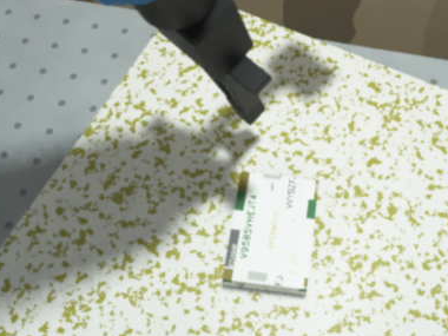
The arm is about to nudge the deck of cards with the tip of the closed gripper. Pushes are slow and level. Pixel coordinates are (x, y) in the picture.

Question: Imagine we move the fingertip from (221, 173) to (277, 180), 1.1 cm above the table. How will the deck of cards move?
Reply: It slides, and turns clockwise by about 30° (seen from above).

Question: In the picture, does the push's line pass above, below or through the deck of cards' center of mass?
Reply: Above it

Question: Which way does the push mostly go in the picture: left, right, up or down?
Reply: right
